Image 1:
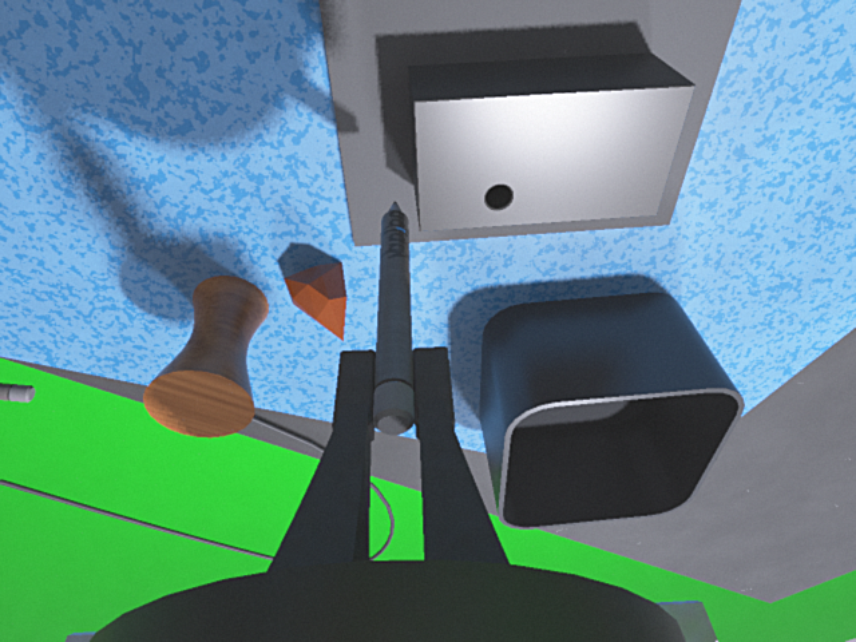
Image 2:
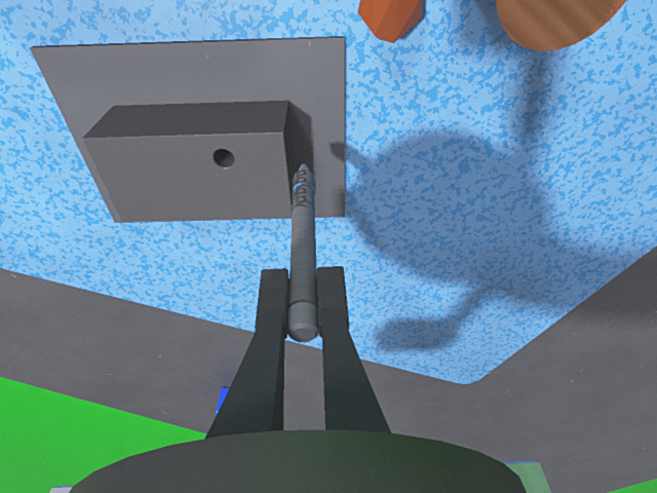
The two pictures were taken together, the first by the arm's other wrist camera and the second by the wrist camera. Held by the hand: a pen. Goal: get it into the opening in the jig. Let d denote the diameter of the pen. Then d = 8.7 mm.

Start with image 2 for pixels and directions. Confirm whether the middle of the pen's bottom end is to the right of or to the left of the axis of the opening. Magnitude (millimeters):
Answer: 34.6 mm right

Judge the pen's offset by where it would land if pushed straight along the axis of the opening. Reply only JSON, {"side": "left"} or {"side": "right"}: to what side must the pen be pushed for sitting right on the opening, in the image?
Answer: {"side": "left"}

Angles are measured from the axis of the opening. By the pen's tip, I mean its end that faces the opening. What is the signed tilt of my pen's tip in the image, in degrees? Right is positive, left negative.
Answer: -2°

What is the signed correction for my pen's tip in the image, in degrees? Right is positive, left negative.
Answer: 2°
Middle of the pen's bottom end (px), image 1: [395, 202]
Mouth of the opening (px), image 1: [498, 197]
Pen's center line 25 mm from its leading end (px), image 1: [394, 243]
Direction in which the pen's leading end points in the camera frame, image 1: [-0.04, -0.67, 0.74]
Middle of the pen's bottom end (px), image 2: [303, 163]
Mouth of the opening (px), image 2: [223, 158]
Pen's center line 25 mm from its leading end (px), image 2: [303, 195]
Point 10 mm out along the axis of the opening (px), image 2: [219, 170]
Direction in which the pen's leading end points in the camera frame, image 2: [-0.04, -0.67, 0.74]
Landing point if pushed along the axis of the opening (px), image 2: [303, 160]
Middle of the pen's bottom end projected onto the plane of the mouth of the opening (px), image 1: [394, 199]
